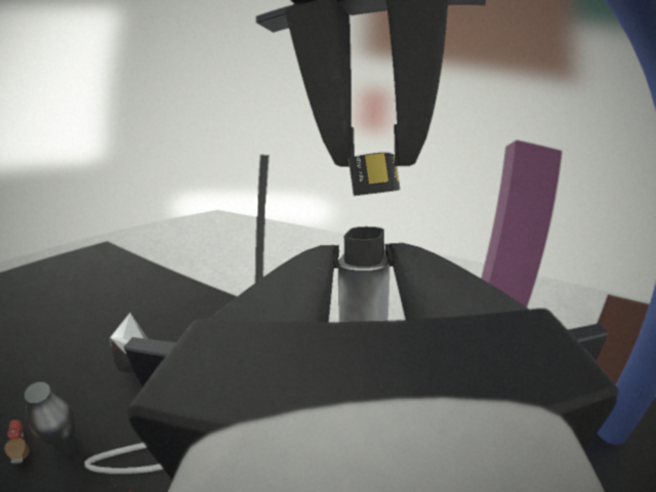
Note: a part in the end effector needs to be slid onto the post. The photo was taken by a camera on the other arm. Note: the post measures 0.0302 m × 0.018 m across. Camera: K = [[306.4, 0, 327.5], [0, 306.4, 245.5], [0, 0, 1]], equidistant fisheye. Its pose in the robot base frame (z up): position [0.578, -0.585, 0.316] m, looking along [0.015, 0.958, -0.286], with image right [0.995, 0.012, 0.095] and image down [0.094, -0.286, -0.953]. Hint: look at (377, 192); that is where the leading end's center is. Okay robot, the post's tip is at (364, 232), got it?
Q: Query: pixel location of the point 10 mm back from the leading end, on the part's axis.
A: (375, 174)
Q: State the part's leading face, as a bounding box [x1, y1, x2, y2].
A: [353, 190, 400, 196]
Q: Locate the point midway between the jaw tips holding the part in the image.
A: (374, 166)
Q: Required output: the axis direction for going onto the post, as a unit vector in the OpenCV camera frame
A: [0.04, 0.96, 0.26]
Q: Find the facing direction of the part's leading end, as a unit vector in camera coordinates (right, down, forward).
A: [0.14, 0.98, 0.16]
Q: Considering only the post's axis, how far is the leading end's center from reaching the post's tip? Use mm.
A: 17.8 mm
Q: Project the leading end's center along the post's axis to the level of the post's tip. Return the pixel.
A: (378, 225)
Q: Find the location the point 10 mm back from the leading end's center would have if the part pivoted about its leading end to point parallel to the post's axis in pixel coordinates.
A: (377, 174)
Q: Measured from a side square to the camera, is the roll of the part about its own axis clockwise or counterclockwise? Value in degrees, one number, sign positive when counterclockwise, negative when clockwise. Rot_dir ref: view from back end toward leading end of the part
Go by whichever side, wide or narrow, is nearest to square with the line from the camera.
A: -14
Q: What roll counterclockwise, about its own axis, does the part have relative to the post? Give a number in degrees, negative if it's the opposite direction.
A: -8
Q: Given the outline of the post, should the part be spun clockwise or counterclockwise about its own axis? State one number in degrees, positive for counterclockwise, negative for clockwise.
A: 8
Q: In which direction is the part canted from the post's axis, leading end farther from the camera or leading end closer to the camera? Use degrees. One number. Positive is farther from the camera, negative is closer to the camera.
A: -5
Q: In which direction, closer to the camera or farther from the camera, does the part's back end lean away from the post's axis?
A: Farther
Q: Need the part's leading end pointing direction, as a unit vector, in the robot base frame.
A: [0.24, -0.12, -0.96]
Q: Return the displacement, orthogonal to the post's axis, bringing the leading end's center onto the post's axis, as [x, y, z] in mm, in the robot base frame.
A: [-8.7, -15.4, -0.8]
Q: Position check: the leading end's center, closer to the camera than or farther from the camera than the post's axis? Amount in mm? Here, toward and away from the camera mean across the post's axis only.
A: Hard to tell from this view: probably between 8.0 mm farther and 18.0 mm farther. I'd look again from closer, or from another side.
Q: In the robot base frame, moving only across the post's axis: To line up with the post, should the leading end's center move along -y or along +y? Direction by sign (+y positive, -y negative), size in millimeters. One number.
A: -15.4
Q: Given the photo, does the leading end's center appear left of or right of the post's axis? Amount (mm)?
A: 6.8 mm right
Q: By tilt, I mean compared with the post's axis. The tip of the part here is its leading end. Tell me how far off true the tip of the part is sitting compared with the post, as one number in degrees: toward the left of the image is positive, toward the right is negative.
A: -7°
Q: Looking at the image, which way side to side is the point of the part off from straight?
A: Right
